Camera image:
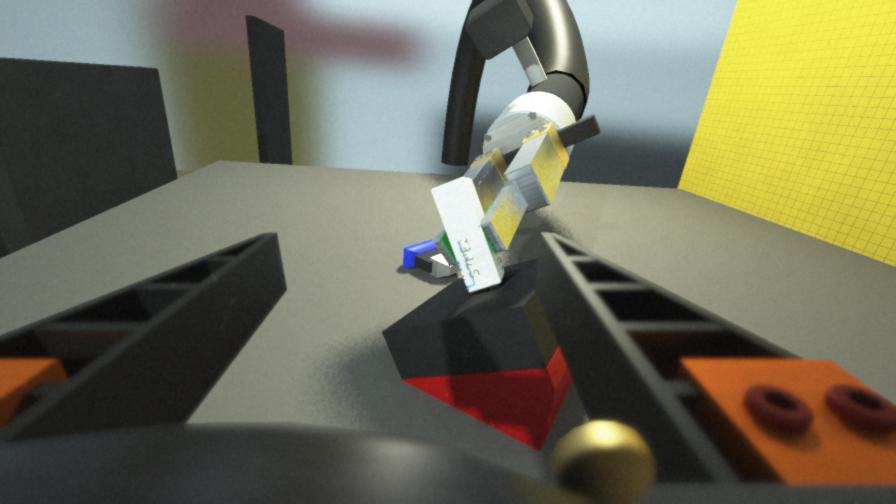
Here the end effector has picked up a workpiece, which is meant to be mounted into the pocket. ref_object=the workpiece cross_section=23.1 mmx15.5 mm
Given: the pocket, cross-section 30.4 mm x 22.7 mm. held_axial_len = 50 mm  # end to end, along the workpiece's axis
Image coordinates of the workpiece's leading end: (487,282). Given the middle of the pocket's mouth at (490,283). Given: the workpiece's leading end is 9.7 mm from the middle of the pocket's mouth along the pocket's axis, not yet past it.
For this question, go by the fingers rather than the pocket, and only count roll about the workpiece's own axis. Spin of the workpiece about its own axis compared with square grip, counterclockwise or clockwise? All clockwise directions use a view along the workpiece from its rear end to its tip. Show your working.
Across its tip, its midline runs from (474,286) to (502,277)
Square in the fingers, that would run from (475,285) to (500,279)
So it's rolled about 21° counterclockwise
Answer: Counterclockwise
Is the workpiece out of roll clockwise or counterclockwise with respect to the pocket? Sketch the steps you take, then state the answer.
Across its tip, its midline runs from (474,286) to (502,277)
Matched to the pocket, that would run from (475,285) to (500,279)
So it's rolled about 21° counterclockwise
Answer: Counterclockwise
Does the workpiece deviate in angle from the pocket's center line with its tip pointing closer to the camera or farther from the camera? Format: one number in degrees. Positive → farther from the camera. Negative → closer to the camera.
-2
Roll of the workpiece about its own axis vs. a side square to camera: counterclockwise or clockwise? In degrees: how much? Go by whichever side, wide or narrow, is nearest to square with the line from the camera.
Clockwise, 11 degrees
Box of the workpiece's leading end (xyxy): [470, 273, 503, 292]
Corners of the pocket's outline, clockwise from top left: (462,296), (486,278), (517,270), (496,288)
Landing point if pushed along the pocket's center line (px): (495,300)
